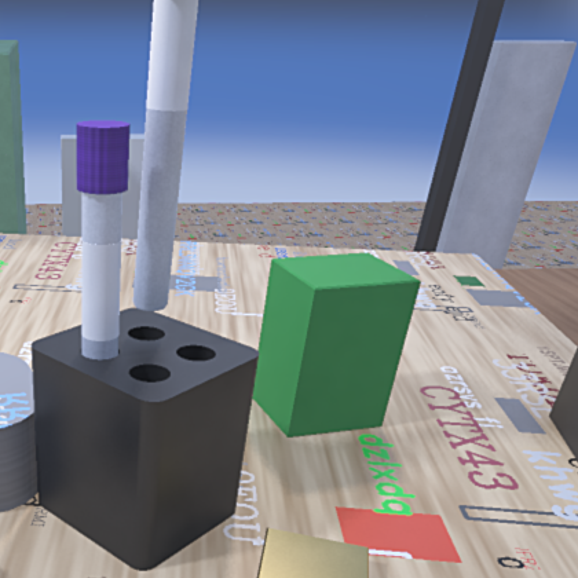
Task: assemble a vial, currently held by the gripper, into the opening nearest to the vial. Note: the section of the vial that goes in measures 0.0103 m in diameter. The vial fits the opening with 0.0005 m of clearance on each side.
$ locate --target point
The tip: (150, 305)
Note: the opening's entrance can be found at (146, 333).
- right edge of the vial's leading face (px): (165, 306)
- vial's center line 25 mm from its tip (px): (157, 218)
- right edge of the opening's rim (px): (165, 334)
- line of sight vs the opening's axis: 68°
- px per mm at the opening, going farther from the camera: 1.3
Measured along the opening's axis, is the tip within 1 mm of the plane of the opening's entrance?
no
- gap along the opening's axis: 8 mm
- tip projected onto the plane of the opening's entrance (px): (148, 331)
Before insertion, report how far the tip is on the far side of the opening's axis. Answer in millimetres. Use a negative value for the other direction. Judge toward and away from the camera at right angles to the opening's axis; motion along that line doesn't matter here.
+2
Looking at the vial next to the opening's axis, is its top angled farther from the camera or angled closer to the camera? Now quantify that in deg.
0°
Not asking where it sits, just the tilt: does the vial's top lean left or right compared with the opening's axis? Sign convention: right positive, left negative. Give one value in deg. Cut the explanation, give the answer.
+2
